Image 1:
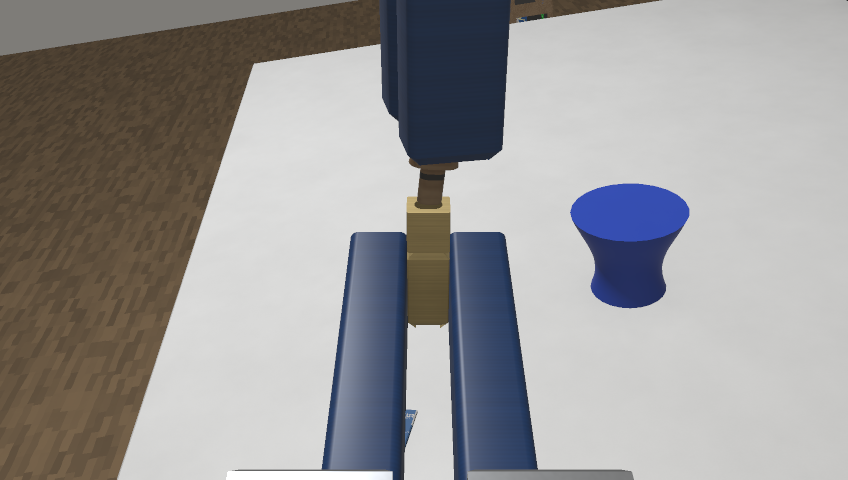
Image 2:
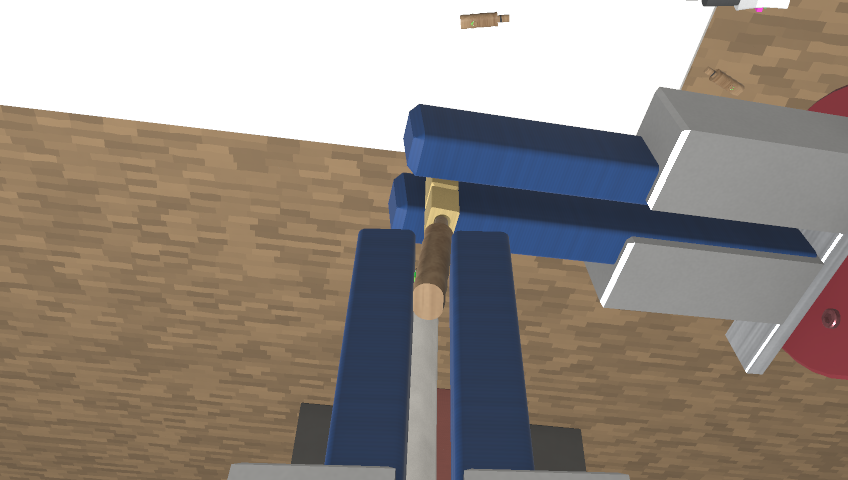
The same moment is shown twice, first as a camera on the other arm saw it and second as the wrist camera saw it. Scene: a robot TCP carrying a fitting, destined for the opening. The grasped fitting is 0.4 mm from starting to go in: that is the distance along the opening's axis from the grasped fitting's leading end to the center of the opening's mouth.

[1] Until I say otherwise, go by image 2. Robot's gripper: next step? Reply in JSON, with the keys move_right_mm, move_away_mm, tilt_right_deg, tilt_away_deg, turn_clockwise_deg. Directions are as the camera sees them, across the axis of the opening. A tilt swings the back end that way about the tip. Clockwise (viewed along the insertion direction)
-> {"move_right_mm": 0.0, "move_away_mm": 0.1, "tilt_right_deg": 5, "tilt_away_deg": 7, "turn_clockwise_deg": 11}

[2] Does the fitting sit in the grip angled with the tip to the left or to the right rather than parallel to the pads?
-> right

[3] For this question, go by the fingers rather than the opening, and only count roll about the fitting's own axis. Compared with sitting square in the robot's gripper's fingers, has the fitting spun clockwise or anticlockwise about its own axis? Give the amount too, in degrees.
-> 0°

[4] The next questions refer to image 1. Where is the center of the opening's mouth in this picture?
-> [428, 204]

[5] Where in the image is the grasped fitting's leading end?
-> [429, 202]

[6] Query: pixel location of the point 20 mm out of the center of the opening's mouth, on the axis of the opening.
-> [428, 89]

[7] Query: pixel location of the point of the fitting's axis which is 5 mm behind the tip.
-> [432, 173]

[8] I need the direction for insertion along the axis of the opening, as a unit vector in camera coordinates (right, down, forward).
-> [0.00, 0.86, 0.51]

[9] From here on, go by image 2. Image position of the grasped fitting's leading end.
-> [441, 224]

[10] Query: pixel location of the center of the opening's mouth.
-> [441, 223]

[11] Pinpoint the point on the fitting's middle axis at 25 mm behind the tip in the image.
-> [429, 294]

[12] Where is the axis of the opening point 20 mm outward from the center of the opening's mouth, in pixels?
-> [441, 289]

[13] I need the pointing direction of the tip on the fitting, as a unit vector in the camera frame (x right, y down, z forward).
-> [0.10, -0.50, 0.86]

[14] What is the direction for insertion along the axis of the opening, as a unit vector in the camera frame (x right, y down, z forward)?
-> [0.02, -0.61, 0.79]

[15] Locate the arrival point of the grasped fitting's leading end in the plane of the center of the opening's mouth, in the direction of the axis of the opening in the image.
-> [441, 223]

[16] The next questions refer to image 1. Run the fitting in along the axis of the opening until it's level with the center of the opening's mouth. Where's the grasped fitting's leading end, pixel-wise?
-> [429, 204]
